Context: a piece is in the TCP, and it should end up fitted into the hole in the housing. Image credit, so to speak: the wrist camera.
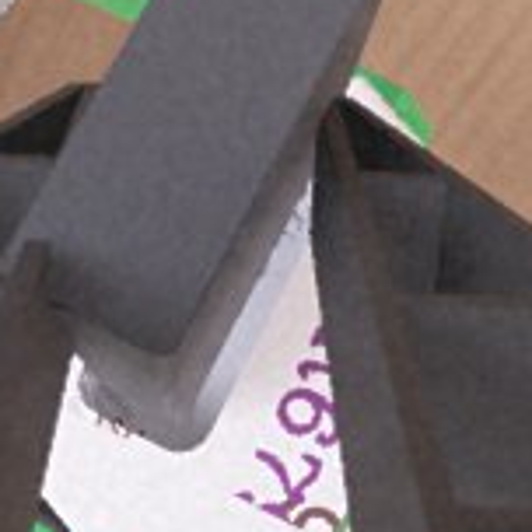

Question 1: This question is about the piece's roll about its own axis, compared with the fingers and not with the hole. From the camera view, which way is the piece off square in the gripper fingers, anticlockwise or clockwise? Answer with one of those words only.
clockwise
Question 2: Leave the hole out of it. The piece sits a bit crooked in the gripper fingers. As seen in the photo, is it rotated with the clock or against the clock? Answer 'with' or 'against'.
with
